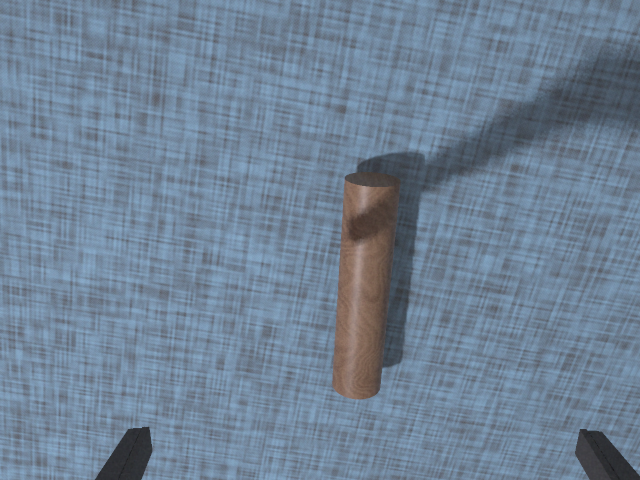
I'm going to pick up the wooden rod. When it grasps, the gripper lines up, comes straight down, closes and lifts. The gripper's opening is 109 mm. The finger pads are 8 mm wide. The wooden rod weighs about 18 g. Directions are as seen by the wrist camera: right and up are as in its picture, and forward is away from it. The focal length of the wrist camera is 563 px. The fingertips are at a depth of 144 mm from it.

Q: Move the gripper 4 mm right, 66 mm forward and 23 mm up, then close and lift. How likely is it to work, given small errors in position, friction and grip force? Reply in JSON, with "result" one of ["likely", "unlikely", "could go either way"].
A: {"result": "unlikely"}

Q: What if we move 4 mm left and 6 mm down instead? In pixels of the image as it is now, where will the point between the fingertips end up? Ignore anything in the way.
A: [348, 464]

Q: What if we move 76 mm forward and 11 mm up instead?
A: [348, 342]
